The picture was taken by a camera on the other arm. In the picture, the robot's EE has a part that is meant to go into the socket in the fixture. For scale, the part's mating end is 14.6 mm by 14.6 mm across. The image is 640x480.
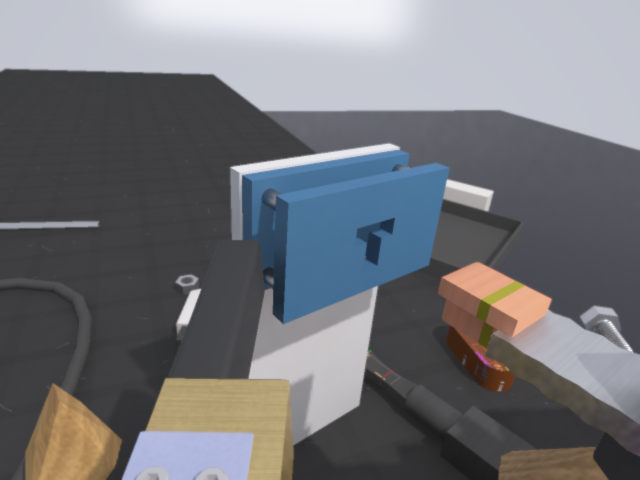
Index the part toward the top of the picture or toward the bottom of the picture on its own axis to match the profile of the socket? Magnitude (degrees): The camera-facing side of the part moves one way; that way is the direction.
0°
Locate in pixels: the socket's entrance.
[373, 246]
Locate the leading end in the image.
[453, 292]
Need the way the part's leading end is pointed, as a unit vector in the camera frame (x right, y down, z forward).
[-0.61, -0.40, 0.68]
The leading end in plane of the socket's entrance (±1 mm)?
No
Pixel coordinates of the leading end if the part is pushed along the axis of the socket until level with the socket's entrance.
[373, 246]
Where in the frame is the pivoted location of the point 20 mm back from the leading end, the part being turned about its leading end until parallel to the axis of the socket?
[525, 335]
